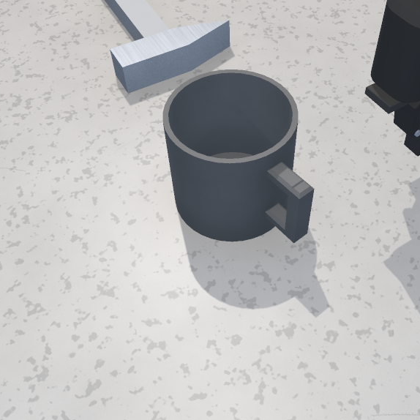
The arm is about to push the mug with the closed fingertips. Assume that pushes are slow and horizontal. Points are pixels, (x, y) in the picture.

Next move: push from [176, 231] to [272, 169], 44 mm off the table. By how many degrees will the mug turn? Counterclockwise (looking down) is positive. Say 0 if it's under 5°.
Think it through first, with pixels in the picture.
In the picture, it goes mostly right.
The center of mass is at [237, 168]. Projected to the push's height, it's at [237, 157].
The push's line passes below the center of mass.
Pushing right, below the center of mass, turns it counterclockwise.
Answer: 42
